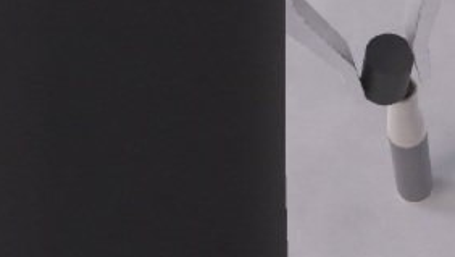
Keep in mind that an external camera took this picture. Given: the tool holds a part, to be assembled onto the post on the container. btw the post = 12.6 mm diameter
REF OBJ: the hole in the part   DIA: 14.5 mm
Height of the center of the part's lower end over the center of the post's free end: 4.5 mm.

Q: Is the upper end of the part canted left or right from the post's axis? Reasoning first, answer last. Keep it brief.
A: Lower end at (383,85)
20 mm back along its center line: (389,57)
If it were straight, that would be at (379,59)
The difference has a component of 10.0 px right
At about 2.64 px/mm, that's 10.0 / 2.64 = 3.8 mm
Its upper end leans asin(3.8 / 20) = 11° that way, so its lower end points left
So: Right
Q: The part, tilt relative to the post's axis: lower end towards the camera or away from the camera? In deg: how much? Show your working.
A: Lower end at (383,85)
20 mm back along its center line: (389,57)
If it were straight, that would be at (379,59)
The difference has a component of 0.8 px away from the camera
At about 2.28 px/mm, that's 0.8 / 2.28 = 0.4 mm
Its upper end leans asin(0.4 / 20) = 1° that way, so its lower end points towards the camera
So: Towards, 1°
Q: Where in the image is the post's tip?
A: (401,88)
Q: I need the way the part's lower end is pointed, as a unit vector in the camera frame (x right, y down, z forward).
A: [-0.14, 0.48, 0.87]
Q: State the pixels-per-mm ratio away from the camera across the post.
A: 2.2
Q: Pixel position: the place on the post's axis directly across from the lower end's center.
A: (400,82)
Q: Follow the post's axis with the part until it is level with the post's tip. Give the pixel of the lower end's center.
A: (384,90)
